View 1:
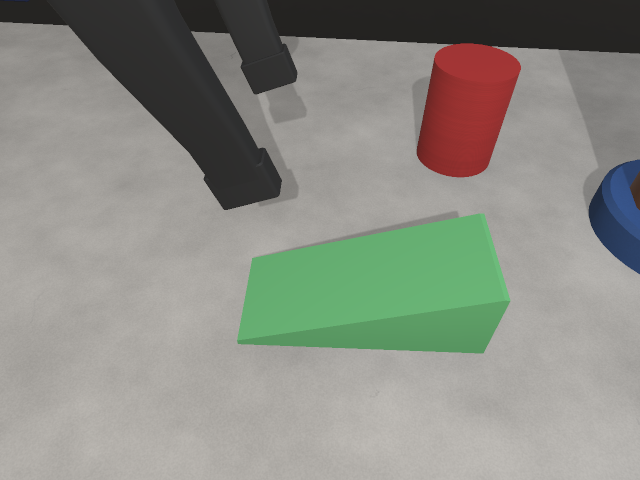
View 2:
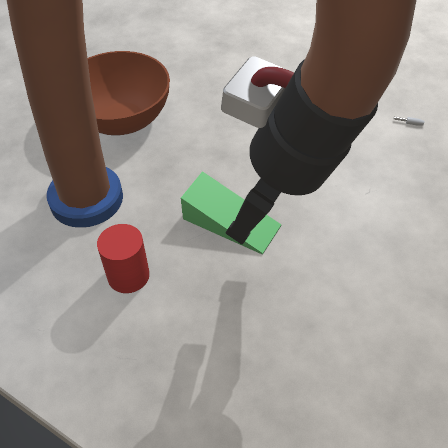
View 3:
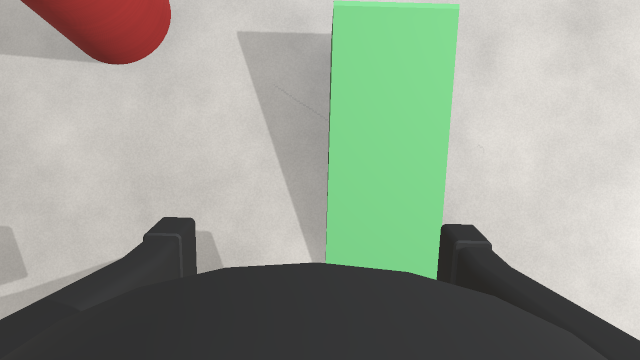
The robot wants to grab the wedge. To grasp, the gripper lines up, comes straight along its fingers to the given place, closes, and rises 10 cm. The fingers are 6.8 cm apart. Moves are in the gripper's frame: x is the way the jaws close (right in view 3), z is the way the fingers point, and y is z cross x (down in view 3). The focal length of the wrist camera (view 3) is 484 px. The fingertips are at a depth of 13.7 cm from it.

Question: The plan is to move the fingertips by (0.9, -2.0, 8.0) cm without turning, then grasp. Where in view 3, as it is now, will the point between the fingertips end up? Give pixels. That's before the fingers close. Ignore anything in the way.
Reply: (340, 143)

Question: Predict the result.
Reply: A finger hits the wedge on the way in.

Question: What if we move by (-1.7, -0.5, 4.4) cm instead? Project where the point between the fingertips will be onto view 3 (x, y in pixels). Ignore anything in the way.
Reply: (273, 196)

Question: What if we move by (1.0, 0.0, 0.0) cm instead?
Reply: (351, 257)
